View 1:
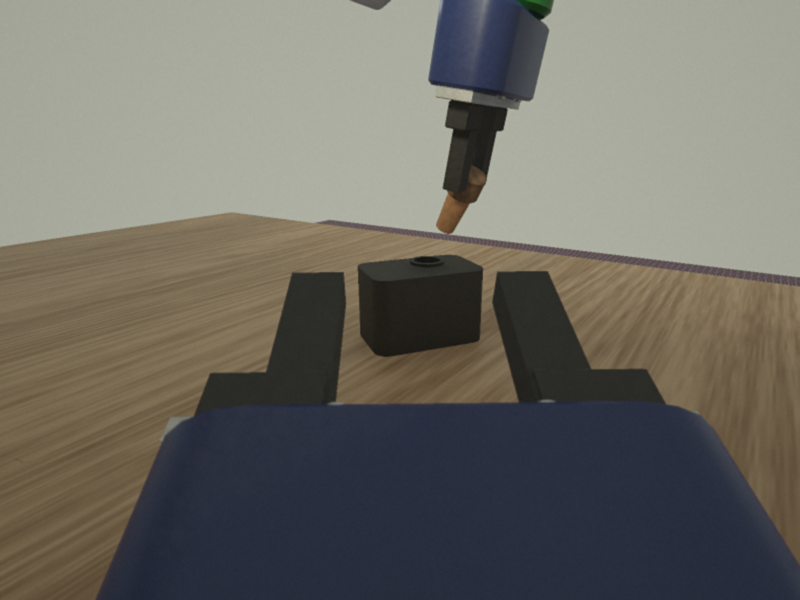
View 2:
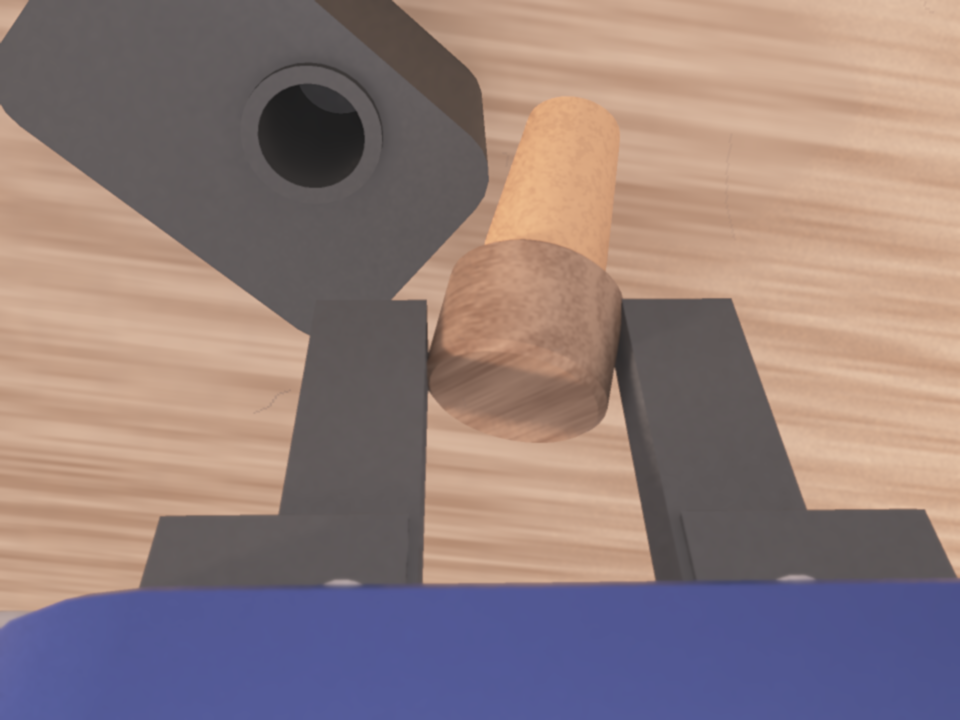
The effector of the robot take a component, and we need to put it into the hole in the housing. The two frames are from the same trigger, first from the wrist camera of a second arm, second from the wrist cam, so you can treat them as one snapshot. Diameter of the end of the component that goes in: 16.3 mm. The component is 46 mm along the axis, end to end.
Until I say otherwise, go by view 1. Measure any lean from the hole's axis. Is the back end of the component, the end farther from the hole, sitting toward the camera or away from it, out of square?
Toward the camera
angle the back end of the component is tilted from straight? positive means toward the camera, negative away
+25°
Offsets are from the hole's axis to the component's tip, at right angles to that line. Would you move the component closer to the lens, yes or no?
Yes
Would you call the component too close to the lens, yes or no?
No
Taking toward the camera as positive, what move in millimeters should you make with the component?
38.2 mm
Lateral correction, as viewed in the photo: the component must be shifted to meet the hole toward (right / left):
Left
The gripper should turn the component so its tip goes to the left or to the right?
So the tip goes to the right.
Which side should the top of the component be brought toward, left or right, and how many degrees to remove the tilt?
Left, 20°
